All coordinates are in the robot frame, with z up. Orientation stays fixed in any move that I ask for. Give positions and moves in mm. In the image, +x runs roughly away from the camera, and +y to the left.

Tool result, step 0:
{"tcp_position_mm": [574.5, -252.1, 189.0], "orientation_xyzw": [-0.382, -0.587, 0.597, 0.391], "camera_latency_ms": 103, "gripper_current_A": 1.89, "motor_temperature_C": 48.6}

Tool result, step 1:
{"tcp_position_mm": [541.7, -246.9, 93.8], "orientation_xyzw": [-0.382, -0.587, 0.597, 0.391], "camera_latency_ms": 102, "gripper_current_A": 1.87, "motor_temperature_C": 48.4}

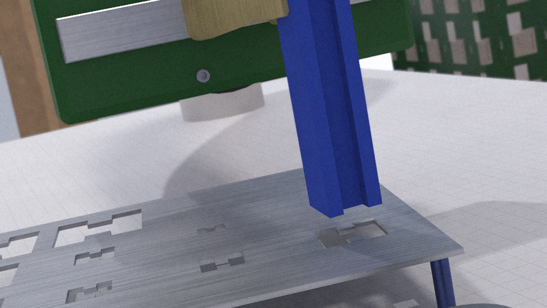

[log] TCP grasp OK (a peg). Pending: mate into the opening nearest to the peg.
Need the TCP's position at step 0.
[574.5, -252.1, 189.0]
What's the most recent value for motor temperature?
48.4 C
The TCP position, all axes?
[541.7, -246.9, 93.8]
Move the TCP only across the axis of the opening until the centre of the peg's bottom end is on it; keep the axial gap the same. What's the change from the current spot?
[0.1, -0.1, 0.0]
